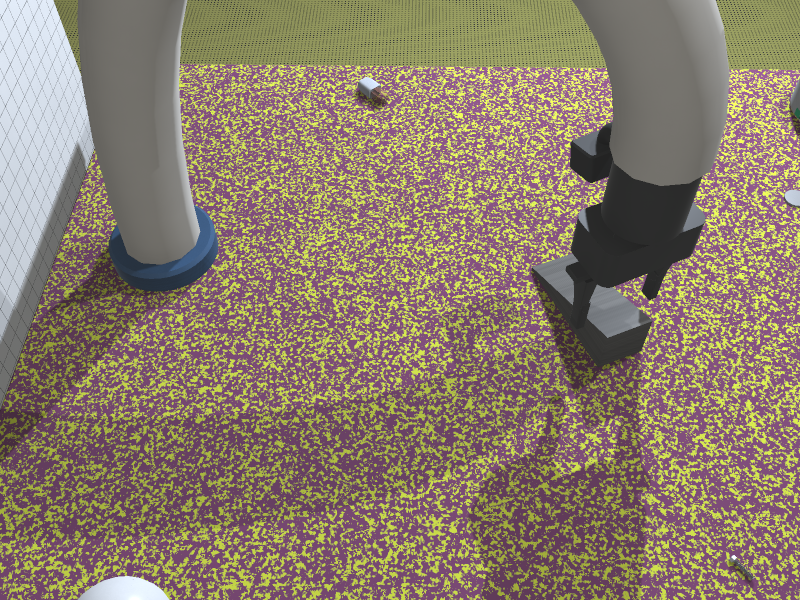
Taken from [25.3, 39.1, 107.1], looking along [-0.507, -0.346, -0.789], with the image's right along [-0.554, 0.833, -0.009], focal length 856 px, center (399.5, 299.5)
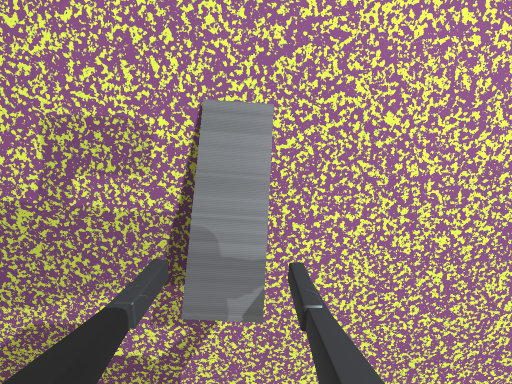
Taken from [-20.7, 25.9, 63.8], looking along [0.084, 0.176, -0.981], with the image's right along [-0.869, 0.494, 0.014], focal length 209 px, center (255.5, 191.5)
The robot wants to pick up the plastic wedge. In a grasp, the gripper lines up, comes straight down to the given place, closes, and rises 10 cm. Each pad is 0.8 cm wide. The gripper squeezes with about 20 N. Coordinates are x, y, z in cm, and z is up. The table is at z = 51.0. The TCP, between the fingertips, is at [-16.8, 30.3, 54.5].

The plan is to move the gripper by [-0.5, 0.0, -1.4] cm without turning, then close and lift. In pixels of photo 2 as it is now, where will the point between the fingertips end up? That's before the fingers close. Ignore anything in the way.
[238, 251]

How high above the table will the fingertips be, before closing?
2.1 cm

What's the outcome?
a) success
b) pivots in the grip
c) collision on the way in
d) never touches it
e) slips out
a

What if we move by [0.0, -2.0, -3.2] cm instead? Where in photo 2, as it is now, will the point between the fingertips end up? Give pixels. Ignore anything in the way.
[217, 215]
